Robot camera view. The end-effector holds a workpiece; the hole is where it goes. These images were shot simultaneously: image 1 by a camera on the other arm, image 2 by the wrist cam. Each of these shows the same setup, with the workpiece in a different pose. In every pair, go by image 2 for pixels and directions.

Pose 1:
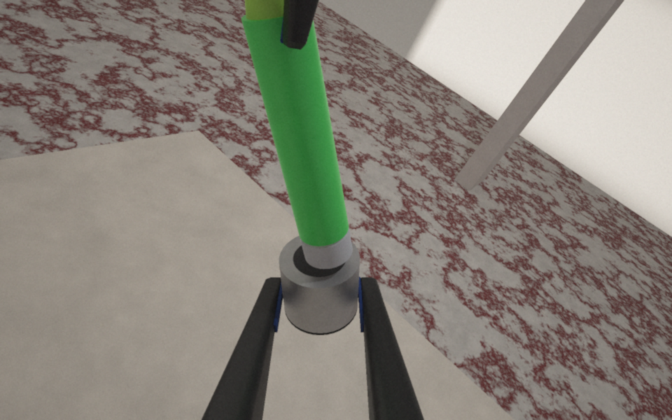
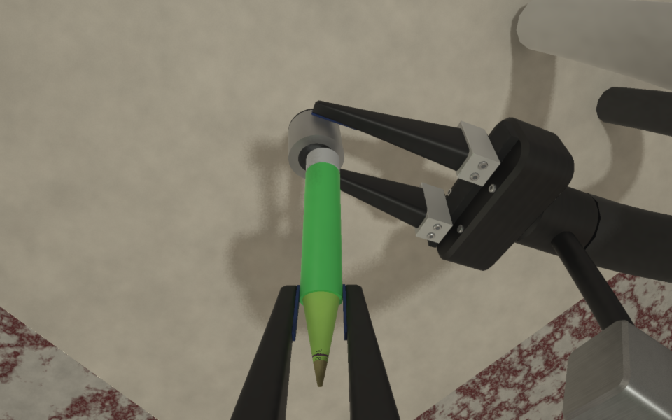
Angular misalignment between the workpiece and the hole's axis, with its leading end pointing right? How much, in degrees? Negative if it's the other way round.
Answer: 4.7
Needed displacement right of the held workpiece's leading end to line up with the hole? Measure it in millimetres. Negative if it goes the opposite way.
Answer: -3.4
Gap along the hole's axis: 4.1 mm

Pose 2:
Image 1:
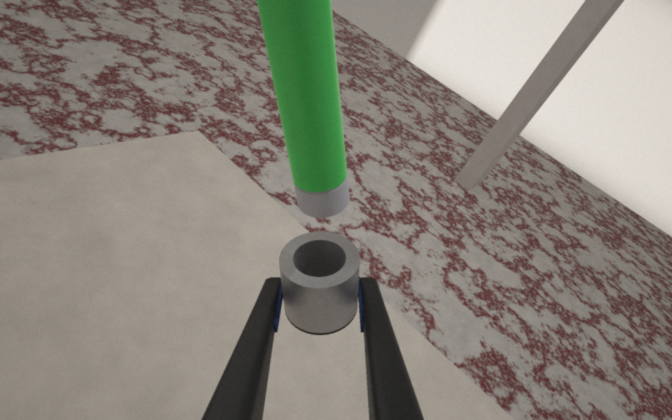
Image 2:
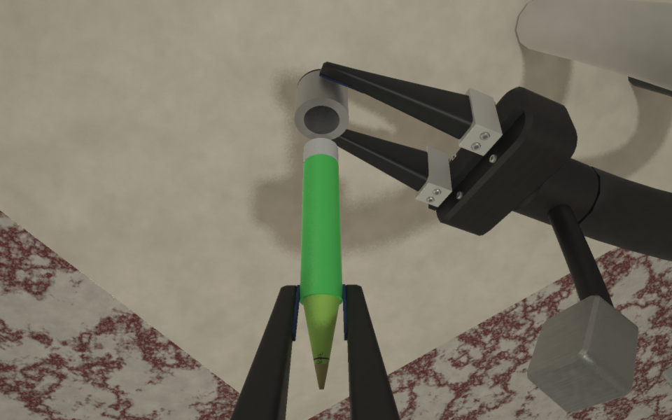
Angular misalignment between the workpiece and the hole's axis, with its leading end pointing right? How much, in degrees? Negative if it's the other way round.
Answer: -0.9
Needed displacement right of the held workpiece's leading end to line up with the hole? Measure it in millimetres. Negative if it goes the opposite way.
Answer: 0.2
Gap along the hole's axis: 24.9 mm

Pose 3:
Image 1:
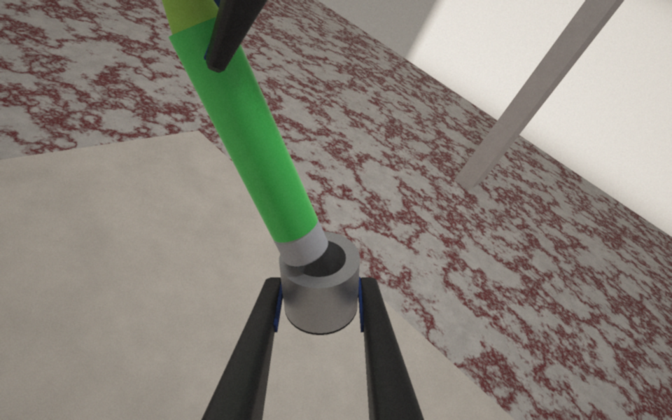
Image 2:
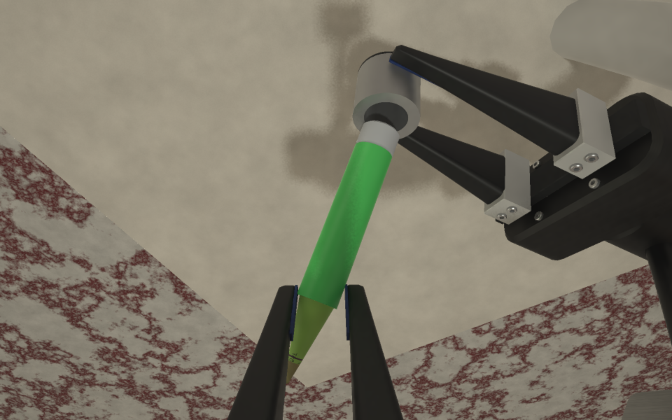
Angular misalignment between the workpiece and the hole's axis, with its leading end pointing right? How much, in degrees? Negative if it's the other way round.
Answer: 15.2
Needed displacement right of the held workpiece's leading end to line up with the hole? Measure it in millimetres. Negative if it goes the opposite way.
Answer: 1.5
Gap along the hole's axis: 3.0 mm
